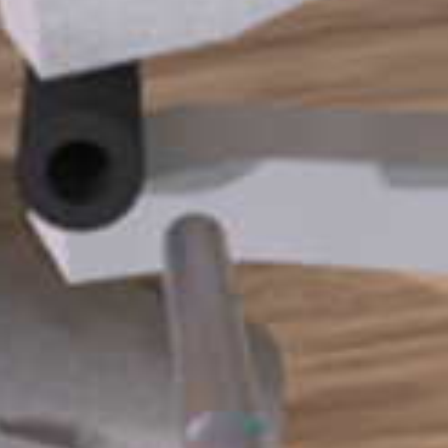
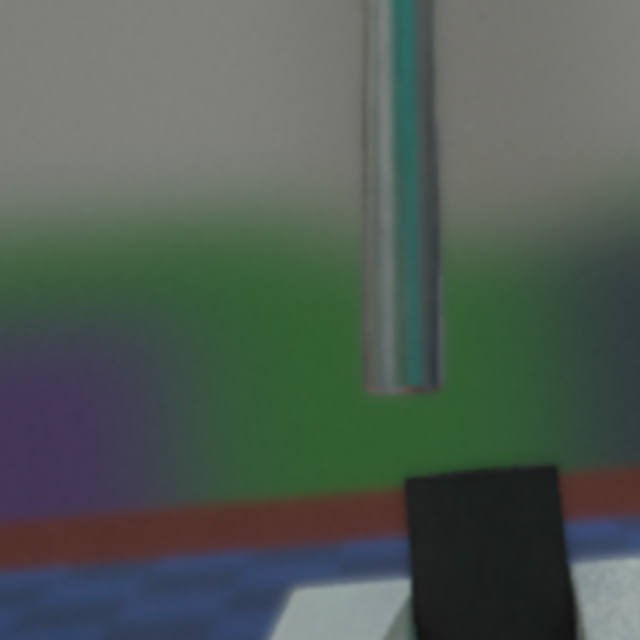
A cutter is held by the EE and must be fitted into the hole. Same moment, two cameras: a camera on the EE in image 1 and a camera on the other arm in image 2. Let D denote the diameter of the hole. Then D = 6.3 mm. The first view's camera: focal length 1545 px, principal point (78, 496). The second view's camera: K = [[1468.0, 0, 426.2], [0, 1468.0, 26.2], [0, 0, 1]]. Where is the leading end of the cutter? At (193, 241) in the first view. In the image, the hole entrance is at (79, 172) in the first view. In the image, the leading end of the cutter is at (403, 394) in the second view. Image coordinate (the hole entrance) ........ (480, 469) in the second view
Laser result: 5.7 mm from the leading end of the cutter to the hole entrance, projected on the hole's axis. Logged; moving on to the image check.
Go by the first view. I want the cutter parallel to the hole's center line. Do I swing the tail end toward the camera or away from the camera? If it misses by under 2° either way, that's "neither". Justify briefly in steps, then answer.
If it were straight, the cutter would be seen about 27° from end-on
It's seen about 23° from end-on
Its tail end leans 27 - 23 = 4° toward the camera, so its leading end points away from the camera
So: away

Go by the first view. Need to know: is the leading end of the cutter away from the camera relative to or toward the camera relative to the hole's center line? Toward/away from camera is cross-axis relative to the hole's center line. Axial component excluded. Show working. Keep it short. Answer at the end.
The first view: leading end at (193, 241), hole at (79, 172)
The second view: leading end at (403, 394), hole at (480, 469)
Let g be the gap along the axis, d the offset away from the first view's camera, and s the offset to the right in the first view
s ≈ 9.8 mm
In the first view it looks 5.4 mm out along the axis: 0.42 g + 0.91 d - 0.08 s = 5.4
In the second view it looks 5.4 mm out along the axis: 1.0 g - 0.04 s = 5.4
Solving: g = 5.8 mm, d = 4.1 mm
So: away

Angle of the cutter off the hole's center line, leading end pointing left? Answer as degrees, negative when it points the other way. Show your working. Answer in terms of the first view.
Leading end at (193, 241)
30 mm back along its center line: (219, 411)
If it were straight, that would be at (213, 437)
The difference has a component of 6.4 px right
At about 14.23 px/mm, that's 6.4 / 14.23 = 0.4 mm
Its tail end leans asin(0.4 / 30) = 1° that way, so its leading end points left
So: 1

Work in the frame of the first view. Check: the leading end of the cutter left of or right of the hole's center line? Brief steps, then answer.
Leading end at (193, 241), hole at (79, 172)
Gap along the axis ≈ 5.7 mm
Pushed straight in, it lands at (191, 211)
Its miss has a component of 109.9 px right
Scale that way ≈ 11.27 px/mm
Offset = 109.9 / 11.27 = 9.8 mm
So: right
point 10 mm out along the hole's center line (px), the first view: (78, 224)
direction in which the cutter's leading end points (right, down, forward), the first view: [0.00, -0.53, 0.85]
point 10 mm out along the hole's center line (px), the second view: (467, 332)
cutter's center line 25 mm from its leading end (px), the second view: (398, 38)
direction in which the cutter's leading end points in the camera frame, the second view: [0.02, 0.97, -0.24]
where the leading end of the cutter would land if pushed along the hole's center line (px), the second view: (410, 481)

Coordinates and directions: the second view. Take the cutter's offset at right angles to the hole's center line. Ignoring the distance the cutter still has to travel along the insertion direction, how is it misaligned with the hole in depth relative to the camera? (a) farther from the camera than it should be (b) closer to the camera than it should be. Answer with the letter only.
b

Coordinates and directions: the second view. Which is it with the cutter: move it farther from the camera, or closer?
Move it farther from the camera, 9.4 mm.

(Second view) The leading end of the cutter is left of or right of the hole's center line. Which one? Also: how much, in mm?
left, 5.0 mm

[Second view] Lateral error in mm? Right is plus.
-5.0 mm
